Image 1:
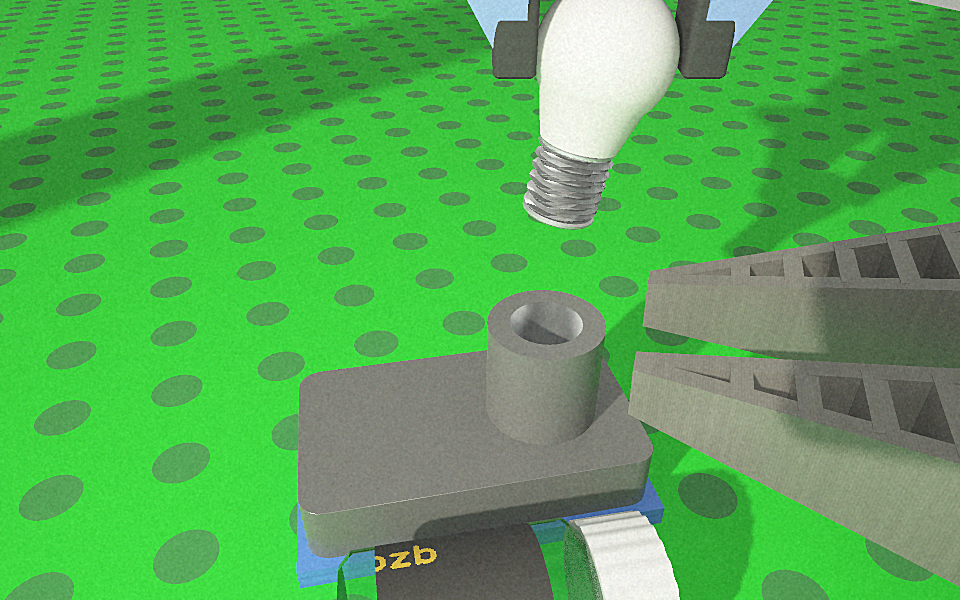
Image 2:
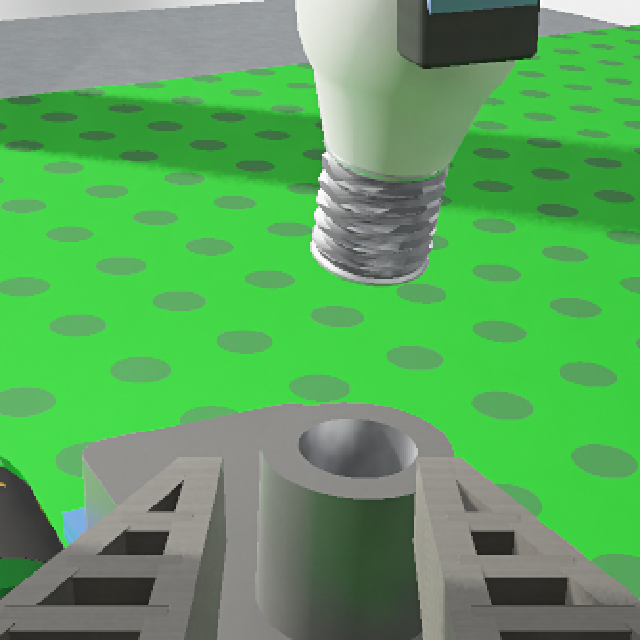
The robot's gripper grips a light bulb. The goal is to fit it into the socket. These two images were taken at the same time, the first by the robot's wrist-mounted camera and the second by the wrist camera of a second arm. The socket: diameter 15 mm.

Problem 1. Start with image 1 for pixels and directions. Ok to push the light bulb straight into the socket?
Not yet. Tilt the light bulb's upper end 12 deg left and 2 deg toward the camera, pivoting on its lower end. Shift the light bulb 0.6 mm left and 0.6 mm away from the camera. Then push it straight in.
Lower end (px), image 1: (557, 212)
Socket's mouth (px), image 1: (546, 322)
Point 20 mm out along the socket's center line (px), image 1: (552, 237)
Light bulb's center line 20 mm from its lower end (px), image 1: (589, 108)
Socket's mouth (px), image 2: (357, 447)
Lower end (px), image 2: (369, 256)
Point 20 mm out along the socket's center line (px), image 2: (369, 298)
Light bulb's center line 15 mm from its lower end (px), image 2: (390, 135)
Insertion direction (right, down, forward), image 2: [-0.05, 0.86, 0.50]
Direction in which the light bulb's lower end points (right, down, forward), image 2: [-0.13, 0.74, 0.66]
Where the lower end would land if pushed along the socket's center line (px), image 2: (354, 449)
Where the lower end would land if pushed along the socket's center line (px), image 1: (549, 324)
